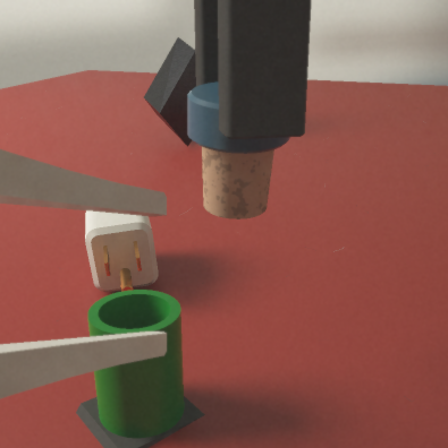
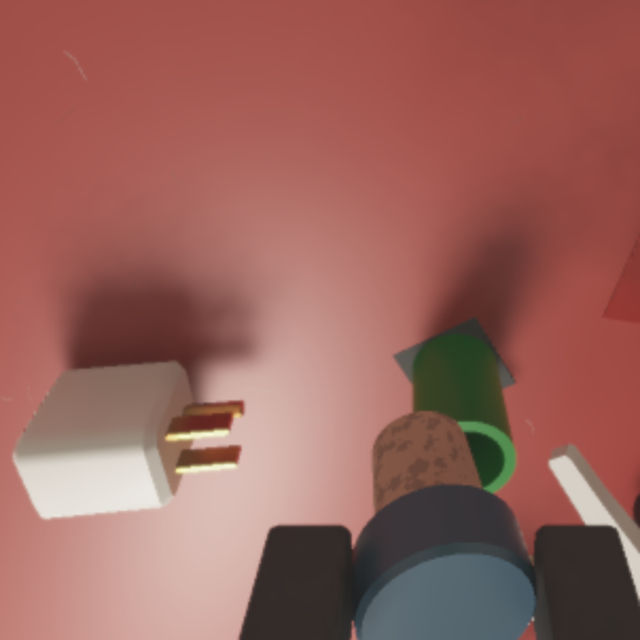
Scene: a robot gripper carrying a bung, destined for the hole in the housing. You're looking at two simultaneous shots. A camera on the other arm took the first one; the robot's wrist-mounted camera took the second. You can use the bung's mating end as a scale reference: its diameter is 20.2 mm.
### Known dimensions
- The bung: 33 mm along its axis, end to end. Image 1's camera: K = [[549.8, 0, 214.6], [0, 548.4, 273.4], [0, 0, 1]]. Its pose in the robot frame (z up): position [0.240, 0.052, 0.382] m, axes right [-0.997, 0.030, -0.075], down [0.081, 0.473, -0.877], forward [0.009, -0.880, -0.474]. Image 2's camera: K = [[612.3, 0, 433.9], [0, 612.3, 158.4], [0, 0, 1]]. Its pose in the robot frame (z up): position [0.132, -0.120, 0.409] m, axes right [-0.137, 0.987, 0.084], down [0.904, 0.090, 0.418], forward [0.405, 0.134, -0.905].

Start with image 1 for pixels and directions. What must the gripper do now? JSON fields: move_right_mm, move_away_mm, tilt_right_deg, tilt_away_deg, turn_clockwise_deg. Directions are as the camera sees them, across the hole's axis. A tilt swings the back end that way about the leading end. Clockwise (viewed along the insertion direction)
{"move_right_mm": -30.3, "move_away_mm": -15.1, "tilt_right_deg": -1, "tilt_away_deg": 7, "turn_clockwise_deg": 0}
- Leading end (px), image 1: (235, 205)
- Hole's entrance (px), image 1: (134, 310)
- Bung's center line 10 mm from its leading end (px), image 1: (236, 173)
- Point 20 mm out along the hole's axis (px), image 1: (129, 246)
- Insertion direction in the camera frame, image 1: [0.00, 0.90, 0.43]
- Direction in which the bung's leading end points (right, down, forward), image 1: [-0.03, 0.85, 0.53]
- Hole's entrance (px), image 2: (464, 462)
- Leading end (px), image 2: (419, 449)
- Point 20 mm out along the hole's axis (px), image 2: (472, 533)
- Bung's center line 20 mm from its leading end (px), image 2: (435, 541)
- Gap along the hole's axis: 26.4 mm
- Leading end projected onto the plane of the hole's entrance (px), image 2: (417, 362)
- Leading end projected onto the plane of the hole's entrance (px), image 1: (234, 284)
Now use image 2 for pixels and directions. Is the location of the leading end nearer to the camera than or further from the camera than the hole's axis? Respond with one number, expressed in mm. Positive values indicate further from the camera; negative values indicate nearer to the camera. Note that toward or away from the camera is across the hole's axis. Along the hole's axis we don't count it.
-32.4
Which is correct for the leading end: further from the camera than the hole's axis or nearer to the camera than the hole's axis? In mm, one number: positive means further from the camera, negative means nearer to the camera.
-32.4
